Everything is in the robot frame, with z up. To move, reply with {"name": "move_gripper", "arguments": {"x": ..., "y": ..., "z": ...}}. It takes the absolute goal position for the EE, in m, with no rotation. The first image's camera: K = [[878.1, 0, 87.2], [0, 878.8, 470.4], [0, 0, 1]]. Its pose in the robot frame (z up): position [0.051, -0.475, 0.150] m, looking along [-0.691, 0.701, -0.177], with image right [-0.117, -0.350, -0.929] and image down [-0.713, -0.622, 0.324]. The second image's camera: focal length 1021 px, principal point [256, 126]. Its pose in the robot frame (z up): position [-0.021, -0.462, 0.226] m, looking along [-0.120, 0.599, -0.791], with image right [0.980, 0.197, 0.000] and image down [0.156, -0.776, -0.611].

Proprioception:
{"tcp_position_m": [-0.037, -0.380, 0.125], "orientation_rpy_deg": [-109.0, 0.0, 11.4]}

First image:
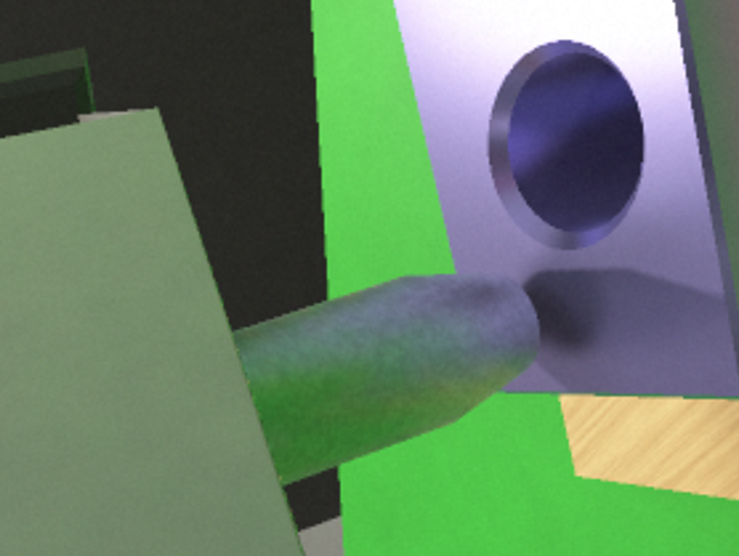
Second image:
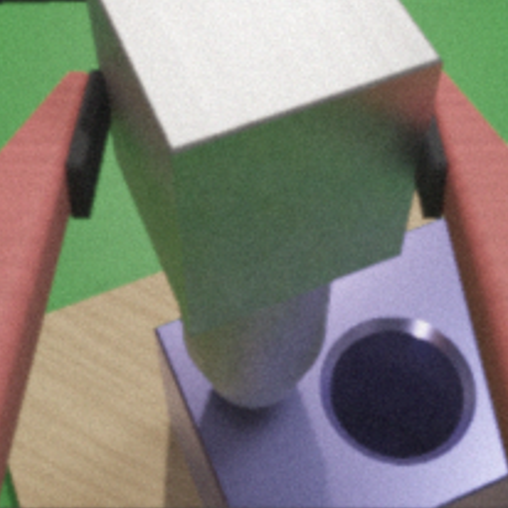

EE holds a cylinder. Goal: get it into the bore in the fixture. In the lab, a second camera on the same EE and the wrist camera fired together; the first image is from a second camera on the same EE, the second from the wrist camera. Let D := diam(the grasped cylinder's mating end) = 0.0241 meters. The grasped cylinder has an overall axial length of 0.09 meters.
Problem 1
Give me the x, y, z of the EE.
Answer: [-0.037, -0.380, 0.125]
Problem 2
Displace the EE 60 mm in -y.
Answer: {"name": "move_gripper", "arguments": {"x": -0.037, "y": -0.440, "z": 0.125}}
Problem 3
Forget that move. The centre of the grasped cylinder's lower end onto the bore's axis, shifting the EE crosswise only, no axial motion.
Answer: {"name": "move_gripper", "arguments": {"x": -0.011, "y": -0.377, "z": 0.125}}
